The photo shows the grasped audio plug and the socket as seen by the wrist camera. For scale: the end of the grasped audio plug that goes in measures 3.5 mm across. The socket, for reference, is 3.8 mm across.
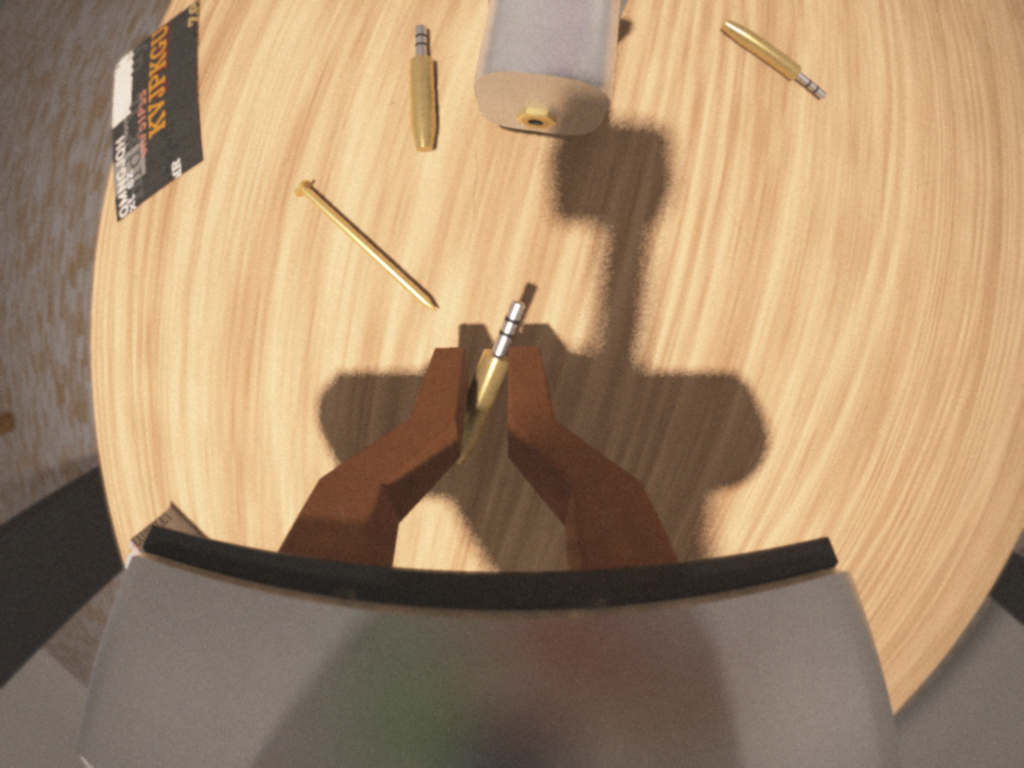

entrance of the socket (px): (535, 122)
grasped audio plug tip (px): (519, 301)
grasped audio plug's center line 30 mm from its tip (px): (475, 412)
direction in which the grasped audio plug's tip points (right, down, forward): [0.37, -0.89, -0.28]
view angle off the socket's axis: 68.0 degrees
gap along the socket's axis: 44 mm
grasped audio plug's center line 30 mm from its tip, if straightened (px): (503, 422)
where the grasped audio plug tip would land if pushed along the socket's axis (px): (543, 125)

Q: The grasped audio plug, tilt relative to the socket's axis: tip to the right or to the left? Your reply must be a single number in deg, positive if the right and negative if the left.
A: +14.1

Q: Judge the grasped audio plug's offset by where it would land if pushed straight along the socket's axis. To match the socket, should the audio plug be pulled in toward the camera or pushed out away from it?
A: Pulled in

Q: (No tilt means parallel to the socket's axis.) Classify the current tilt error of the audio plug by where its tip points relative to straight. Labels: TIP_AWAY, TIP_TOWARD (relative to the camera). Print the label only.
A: TIP_TOWARD

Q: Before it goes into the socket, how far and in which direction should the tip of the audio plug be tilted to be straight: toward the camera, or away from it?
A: 3.8° away from the camera
